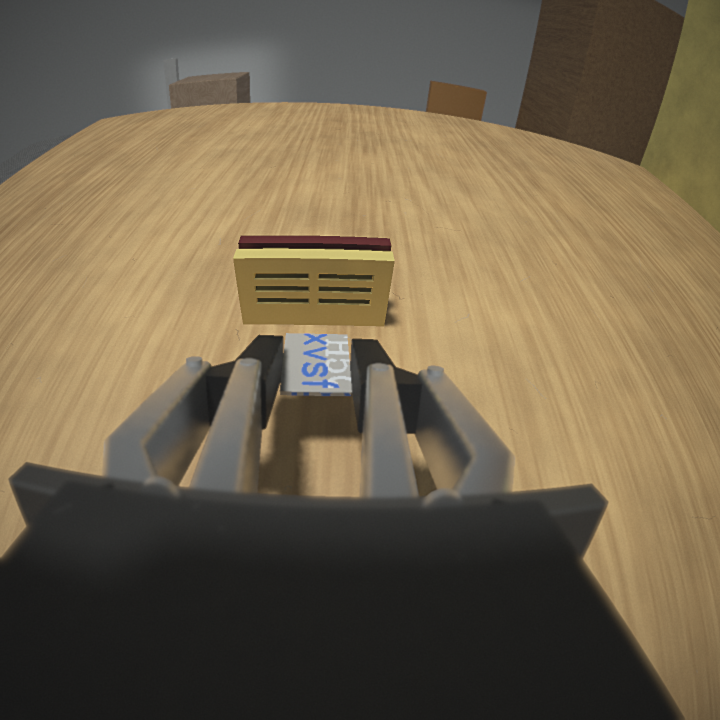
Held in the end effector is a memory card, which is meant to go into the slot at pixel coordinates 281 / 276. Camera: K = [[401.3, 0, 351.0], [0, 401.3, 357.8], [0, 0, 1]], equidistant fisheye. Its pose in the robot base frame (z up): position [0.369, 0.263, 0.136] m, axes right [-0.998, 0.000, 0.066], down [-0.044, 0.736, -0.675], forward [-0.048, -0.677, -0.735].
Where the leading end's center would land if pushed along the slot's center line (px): (318, 283)
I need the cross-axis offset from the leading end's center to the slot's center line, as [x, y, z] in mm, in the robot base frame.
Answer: [16.8, 0.7, 3.8]
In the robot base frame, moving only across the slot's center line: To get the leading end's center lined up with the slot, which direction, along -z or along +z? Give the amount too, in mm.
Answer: 4 mm +z
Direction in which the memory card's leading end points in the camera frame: [-0.06, -0.65, 0.76]
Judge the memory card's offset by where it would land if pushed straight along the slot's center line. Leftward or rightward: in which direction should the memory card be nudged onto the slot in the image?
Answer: Leftward
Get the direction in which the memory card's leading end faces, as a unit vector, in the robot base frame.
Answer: [0.05, -0.99, -0.12]
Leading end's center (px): (316, 335)
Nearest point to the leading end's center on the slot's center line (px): (273, 327)
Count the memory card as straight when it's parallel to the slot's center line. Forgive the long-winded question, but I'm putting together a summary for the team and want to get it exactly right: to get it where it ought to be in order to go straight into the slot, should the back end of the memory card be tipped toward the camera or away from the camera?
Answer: Away
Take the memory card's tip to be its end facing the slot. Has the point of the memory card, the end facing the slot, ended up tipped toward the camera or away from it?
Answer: Away from it
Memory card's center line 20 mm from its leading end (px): (316, 369)
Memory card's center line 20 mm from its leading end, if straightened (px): (315, 374)
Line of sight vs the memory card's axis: 37 degrees
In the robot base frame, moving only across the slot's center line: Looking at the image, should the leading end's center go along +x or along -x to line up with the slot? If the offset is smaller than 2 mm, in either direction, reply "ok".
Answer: +x
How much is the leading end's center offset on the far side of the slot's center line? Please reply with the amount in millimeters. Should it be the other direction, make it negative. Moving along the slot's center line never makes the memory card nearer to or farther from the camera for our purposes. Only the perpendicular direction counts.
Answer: 2
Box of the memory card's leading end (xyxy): [286, 332, 347, 338]
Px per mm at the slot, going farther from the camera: 1.8
